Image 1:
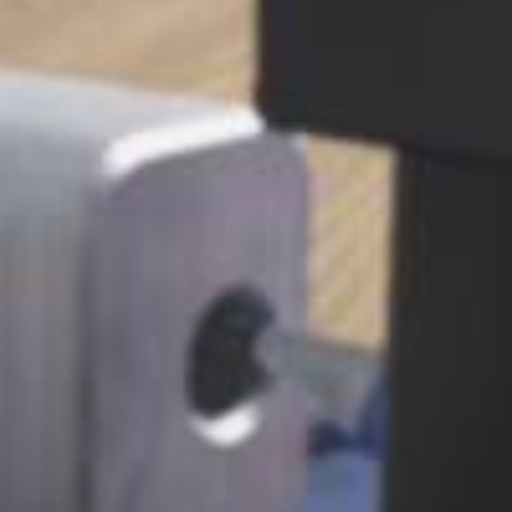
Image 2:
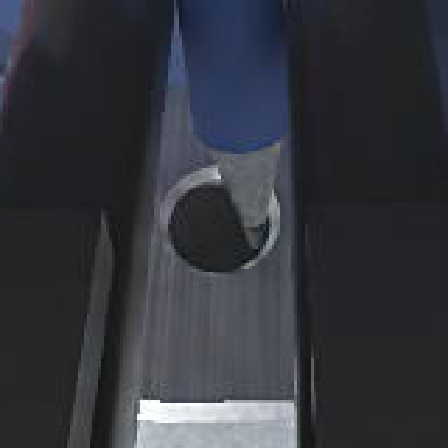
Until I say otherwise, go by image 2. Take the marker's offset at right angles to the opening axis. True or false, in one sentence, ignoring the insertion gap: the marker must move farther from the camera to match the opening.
True, it must move farther from the camera.

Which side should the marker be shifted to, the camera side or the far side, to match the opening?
The far side, 5.5 mm.

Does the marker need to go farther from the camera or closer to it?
Farther from the camera, by 5.5 mm.

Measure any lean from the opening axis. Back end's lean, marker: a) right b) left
b

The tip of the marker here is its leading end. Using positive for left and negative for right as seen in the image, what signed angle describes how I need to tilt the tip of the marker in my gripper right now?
2°

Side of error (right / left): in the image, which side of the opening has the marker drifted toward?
Right

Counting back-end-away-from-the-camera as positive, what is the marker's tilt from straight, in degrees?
14 degrees

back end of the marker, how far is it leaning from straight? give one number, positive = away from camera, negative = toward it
+14°
